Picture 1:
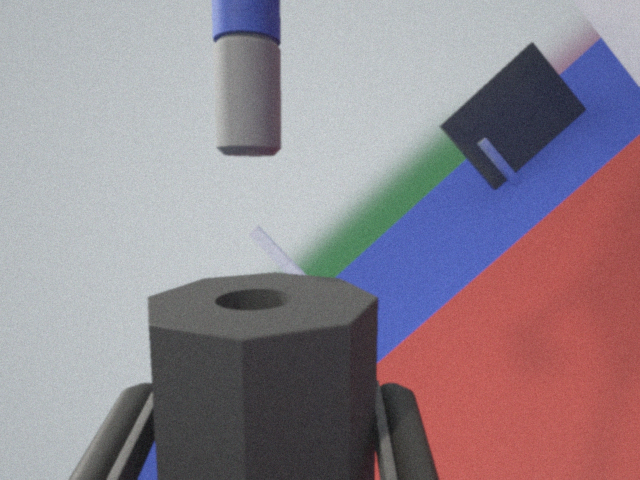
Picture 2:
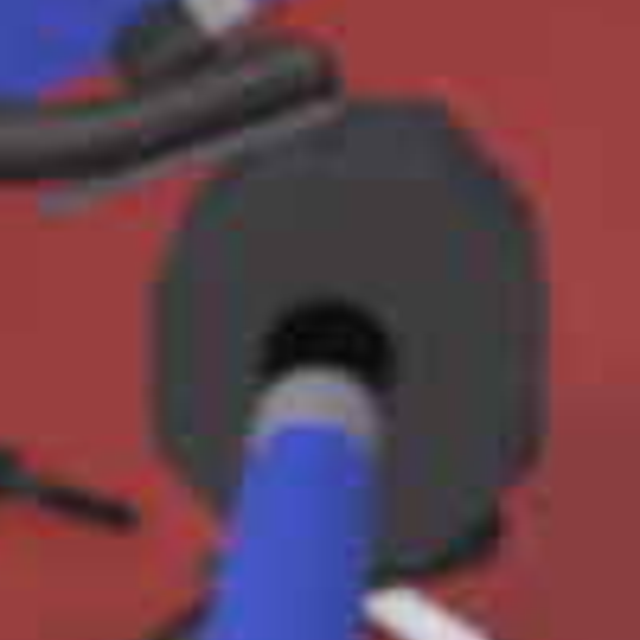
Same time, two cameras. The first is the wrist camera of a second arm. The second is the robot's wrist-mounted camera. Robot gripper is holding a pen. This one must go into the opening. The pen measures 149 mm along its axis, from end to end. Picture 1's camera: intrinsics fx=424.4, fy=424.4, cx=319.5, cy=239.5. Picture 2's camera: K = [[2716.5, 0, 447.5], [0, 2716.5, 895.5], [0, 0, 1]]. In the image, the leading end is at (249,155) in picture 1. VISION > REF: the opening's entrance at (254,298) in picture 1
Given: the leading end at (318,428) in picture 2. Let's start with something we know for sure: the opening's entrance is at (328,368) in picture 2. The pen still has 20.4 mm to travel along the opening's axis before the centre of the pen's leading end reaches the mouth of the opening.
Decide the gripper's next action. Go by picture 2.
It's lined up and straight, so slide it straight in.
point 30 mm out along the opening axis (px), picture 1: (249,83)
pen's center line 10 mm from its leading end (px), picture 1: (248,80)
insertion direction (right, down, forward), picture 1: [0.00, 0.99, 0.14]
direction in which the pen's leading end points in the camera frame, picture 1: [-0.01, 0.99, 0.14]
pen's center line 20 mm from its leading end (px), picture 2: (306,507)
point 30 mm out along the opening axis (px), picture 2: (312,468)
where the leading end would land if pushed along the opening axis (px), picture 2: (329,363)
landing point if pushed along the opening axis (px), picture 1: (252,298)
